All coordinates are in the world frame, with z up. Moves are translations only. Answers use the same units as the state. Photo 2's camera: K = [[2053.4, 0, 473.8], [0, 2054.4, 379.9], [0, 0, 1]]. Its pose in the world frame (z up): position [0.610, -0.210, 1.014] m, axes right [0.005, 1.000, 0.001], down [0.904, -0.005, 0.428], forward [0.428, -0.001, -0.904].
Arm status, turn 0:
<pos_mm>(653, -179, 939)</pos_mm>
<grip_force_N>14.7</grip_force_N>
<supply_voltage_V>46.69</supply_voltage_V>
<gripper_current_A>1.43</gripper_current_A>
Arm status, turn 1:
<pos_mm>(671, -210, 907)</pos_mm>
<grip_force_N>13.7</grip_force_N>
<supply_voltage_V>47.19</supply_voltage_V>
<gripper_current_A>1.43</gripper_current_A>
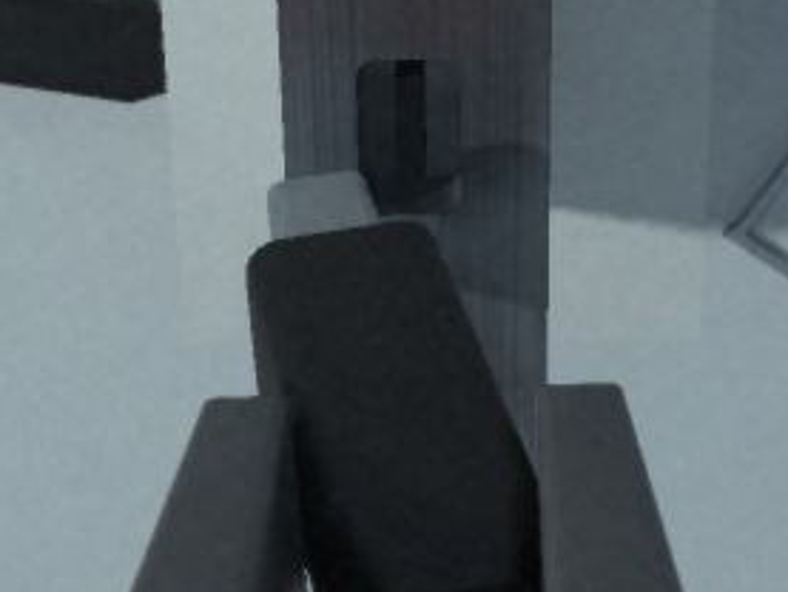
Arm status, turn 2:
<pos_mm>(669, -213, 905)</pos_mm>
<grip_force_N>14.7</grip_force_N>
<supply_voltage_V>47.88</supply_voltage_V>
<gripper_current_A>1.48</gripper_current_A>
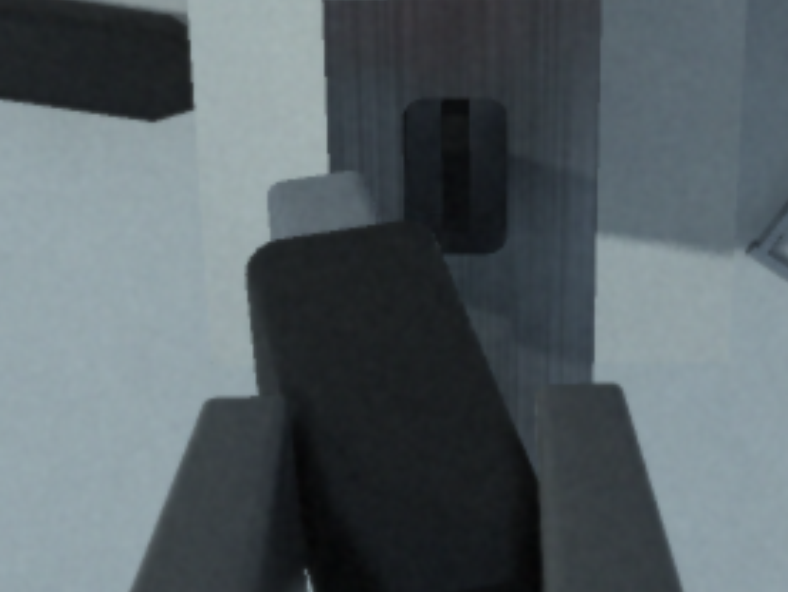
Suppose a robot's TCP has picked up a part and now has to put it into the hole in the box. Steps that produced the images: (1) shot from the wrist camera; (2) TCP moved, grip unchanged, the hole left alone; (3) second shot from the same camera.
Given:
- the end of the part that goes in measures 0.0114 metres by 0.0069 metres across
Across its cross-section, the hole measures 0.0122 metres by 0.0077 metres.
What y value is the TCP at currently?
-213
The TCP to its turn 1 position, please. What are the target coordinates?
(671, -210, 907)
